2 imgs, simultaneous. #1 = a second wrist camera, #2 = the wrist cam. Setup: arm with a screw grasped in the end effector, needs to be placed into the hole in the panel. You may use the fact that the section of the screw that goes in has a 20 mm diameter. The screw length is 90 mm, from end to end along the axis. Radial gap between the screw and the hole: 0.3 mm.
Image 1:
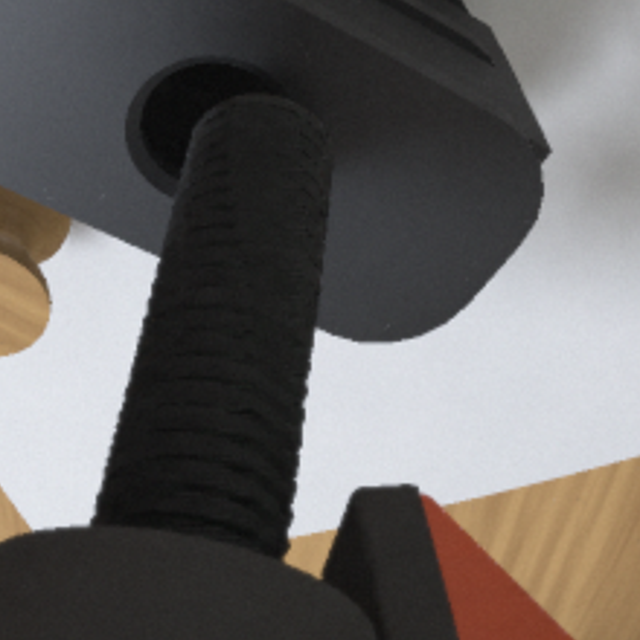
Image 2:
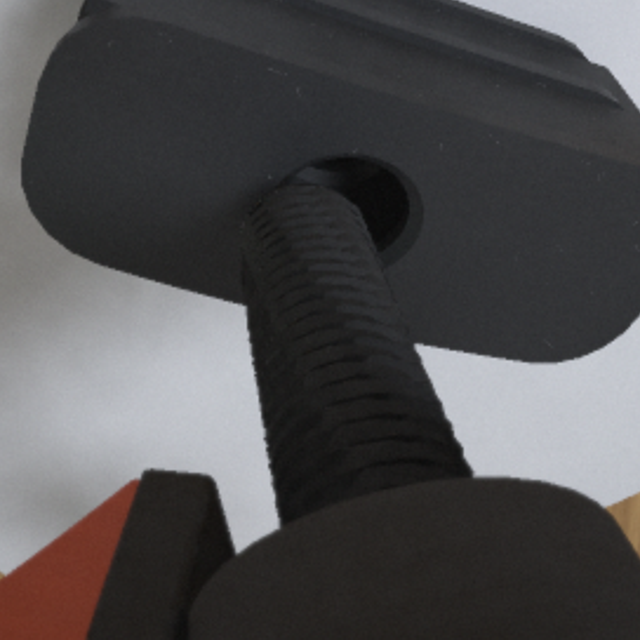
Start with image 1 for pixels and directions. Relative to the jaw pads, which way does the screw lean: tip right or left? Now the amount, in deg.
Right, 15 degrees
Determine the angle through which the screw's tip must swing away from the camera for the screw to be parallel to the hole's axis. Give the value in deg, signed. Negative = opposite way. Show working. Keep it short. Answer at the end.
If it were straight, the screw would be seen about 31° from end-on
It's seen about 39° from end-on
Its back end leans 39 - 31 = 8° away from the camera, so its tip points towards the camera
Answer: +8
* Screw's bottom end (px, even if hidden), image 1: (262, 148)
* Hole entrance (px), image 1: (212, 134)
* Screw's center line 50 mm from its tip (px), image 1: (206, 449)
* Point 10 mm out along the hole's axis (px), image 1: (211, 173)
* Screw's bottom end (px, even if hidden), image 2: (301, 238)
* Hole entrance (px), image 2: (345, 219)
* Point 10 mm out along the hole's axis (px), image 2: (349, 260)
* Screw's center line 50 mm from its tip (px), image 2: (365, 466)
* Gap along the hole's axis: 3.3 mm
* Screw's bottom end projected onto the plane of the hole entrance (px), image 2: (301, 225)
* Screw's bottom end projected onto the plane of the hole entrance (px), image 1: (262, 136)
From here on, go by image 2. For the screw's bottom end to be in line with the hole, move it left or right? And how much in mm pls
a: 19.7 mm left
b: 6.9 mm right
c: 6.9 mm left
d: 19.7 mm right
b
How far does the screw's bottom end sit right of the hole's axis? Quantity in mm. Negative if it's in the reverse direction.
-6.9
